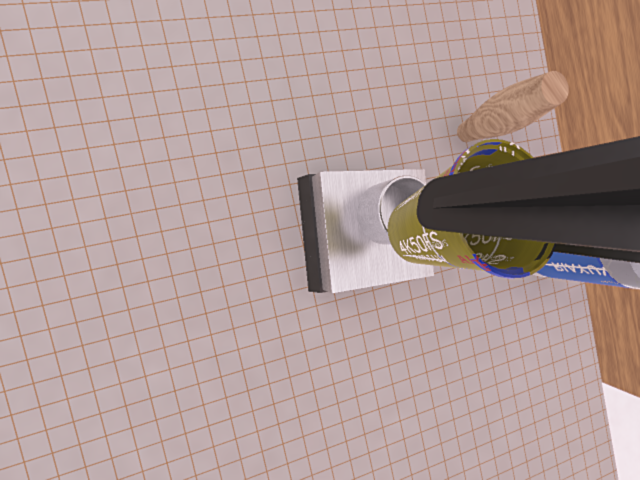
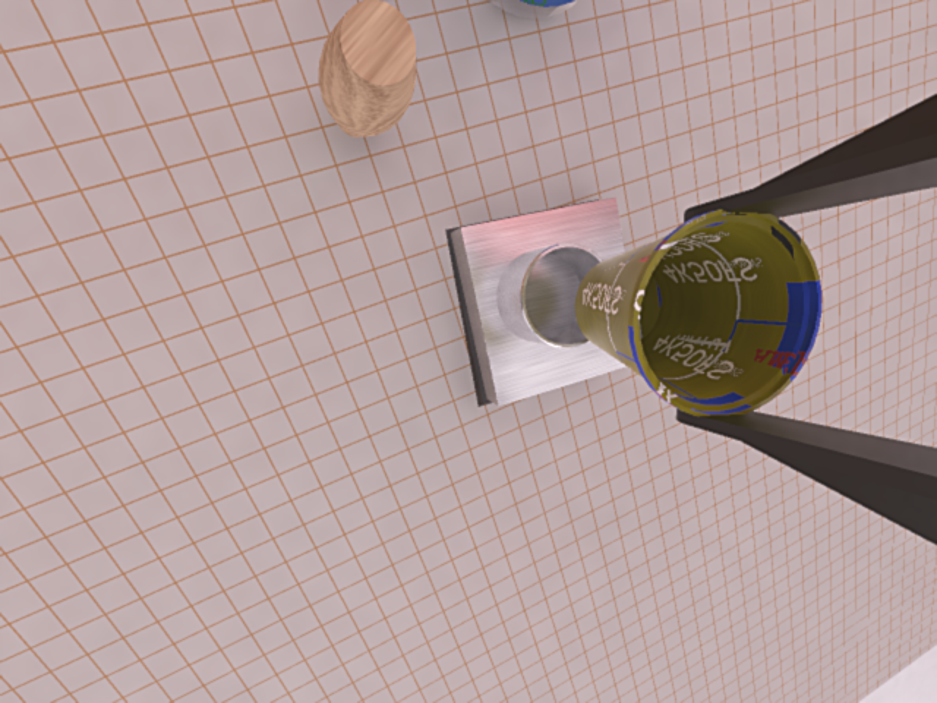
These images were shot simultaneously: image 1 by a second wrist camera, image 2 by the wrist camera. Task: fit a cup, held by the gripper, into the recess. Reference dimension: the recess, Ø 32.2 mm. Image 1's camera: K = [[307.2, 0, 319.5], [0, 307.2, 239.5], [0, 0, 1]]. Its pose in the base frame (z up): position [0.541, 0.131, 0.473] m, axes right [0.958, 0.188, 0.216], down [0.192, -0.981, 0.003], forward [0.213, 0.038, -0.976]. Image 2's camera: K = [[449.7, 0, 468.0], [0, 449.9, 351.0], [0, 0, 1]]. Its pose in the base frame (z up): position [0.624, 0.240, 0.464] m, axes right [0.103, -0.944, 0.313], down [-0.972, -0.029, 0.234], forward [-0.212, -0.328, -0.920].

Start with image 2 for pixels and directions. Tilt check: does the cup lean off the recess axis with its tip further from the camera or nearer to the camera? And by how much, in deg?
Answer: Further, 7°
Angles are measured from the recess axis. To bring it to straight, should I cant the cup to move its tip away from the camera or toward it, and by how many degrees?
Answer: Tip toward the camera, 7°
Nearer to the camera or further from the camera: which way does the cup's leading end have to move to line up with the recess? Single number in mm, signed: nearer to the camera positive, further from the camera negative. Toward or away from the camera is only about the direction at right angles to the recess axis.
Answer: 11.8
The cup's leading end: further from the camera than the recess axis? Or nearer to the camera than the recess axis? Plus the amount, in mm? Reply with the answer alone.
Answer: Further, 11.8 mm
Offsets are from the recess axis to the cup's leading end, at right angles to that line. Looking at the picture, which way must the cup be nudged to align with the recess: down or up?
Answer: Up
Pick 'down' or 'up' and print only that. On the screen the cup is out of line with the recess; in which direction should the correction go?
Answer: up
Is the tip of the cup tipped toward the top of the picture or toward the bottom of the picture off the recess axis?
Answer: Up
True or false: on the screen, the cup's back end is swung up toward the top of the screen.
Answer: False
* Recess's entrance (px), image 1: (409, 209)
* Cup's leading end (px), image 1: (415, 231)
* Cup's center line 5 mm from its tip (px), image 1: (422, 229)
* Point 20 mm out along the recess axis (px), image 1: (437, 205)
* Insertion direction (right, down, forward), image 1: [-0.34, 0.01, 0.94]
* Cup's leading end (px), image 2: (619, 304)
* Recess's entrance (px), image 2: (569, 296)
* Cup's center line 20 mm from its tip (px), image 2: (654, 308)
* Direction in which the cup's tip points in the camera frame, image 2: [-0.17, -0.16, 0.97]
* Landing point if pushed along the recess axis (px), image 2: (600, 304)
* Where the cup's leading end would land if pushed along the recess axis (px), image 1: (402, 232)
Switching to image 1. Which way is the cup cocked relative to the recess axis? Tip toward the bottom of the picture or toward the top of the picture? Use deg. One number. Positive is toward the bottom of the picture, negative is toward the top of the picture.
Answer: 8
